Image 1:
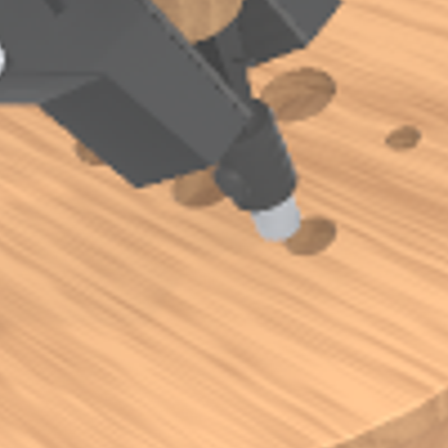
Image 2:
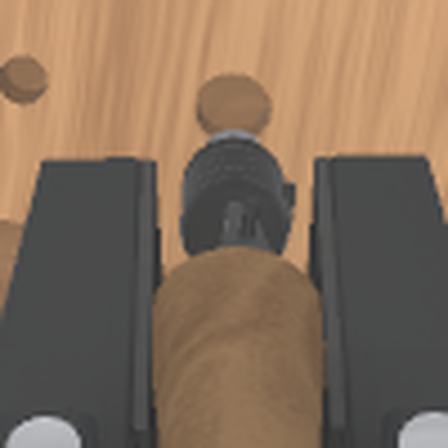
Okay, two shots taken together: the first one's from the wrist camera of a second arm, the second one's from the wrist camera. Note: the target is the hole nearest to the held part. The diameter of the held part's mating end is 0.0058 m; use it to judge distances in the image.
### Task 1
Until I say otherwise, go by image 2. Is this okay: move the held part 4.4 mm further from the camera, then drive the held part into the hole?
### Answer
Not yet. That move goes the wrong way. Move the held part 4.4 mm nearer to the camera. Then guide it straight in.
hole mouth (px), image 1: (309, 234)
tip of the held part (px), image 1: (280, 224)
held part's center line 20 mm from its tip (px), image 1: (232, 111)
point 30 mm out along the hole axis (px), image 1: (245, 55)
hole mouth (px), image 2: (232, 111)
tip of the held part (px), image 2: (232, 158)
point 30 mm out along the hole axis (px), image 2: (230, 226)
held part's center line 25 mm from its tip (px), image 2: (235, 267)
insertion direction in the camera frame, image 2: [-0.01, -0.35, 0.93]
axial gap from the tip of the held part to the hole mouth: 0.2 mm
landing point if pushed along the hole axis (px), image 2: (232, 157)
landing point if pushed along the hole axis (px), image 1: (280, 225)
